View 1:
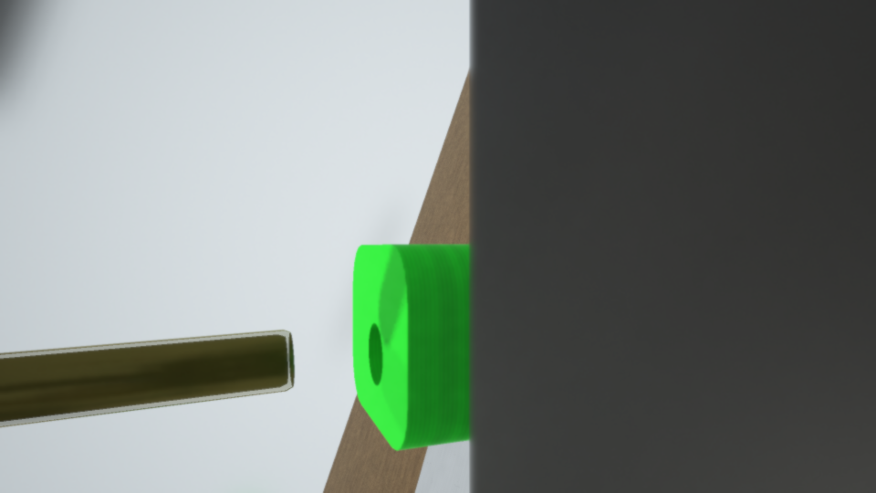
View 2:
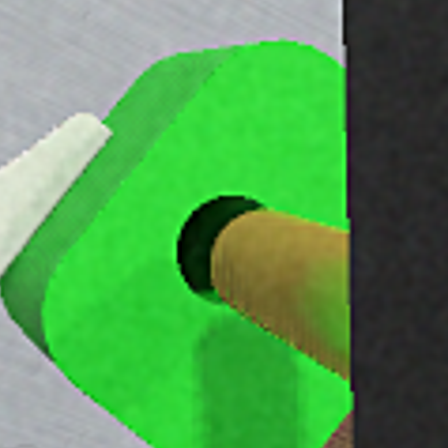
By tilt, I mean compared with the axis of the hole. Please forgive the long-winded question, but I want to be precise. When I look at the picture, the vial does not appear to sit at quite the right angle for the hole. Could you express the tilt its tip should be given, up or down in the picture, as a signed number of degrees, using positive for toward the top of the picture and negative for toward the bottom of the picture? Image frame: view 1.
-2°

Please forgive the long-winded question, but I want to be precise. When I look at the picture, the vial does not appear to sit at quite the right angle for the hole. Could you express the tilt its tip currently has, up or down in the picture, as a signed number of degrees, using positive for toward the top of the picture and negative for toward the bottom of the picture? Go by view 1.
+2°

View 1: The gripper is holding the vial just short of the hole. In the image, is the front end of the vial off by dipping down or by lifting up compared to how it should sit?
up
